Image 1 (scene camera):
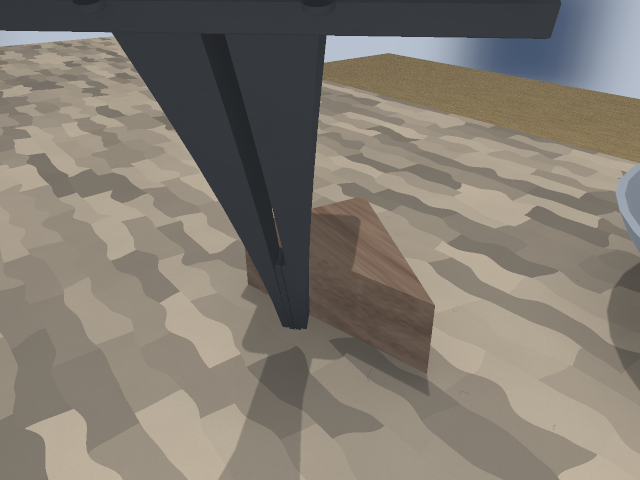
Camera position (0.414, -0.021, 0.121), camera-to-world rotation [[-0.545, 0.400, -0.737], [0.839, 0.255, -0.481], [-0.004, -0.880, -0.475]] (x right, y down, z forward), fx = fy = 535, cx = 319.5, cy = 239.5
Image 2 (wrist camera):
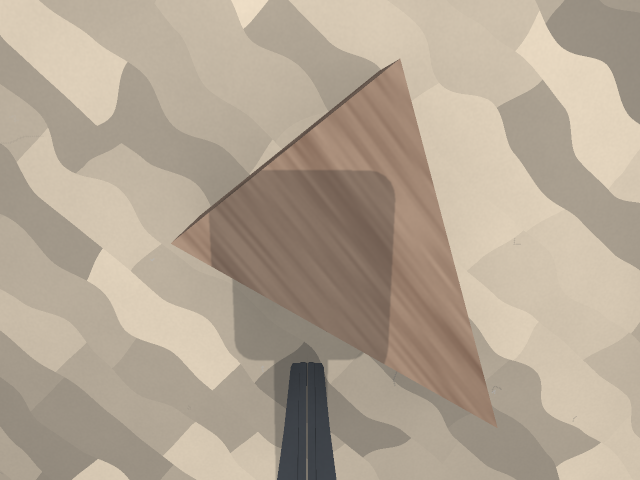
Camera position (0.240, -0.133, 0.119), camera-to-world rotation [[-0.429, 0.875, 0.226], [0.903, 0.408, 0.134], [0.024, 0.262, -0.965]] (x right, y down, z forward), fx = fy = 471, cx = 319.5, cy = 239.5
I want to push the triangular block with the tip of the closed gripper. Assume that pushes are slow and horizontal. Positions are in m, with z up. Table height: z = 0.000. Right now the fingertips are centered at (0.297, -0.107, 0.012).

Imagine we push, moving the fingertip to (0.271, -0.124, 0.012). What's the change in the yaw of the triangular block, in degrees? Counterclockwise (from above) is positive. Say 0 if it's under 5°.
-16

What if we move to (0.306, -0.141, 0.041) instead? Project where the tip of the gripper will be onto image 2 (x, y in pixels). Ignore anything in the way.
(121, 419)

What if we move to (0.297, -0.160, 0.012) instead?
(104, 285)
